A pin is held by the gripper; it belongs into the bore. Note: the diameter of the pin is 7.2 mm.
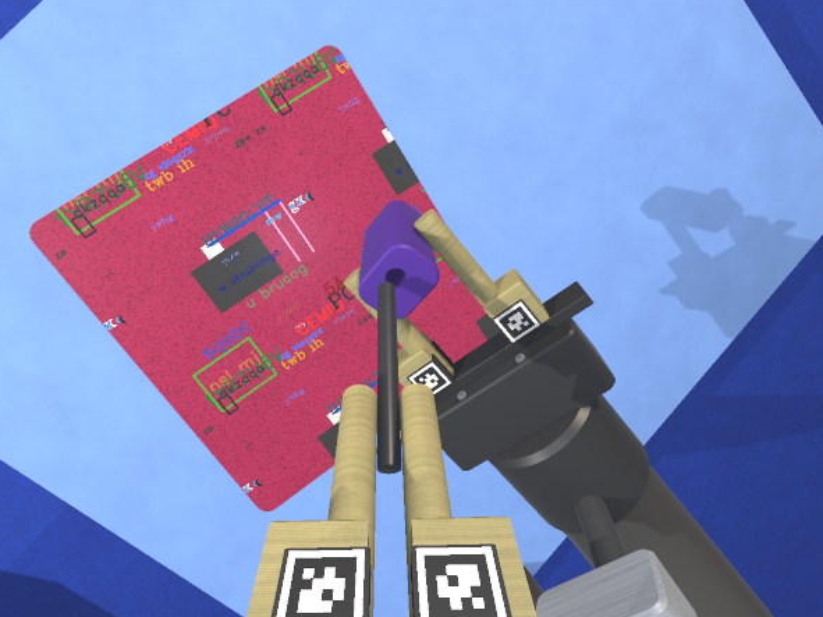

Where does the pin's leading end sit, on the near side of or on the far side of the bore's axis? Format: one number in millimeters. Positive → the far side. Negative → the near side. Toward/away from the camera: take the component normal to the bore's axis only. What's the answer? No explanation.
0
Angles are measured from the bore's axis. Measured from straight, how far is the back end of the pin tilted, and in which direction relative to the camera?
21°, away from the camera
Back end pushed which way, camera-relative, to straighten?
Toward the camera.
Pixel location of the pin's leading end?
[386, 288]
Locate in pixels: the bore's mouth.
[395, 278]
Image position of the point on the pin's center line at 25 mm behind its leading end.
[387, 339]
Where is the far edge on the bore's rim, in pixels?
[396, 287]
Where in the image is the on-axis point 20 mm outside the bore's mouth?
[397, 300]
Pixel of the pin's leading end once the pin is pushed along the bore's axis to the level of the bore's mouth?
[386, 278]
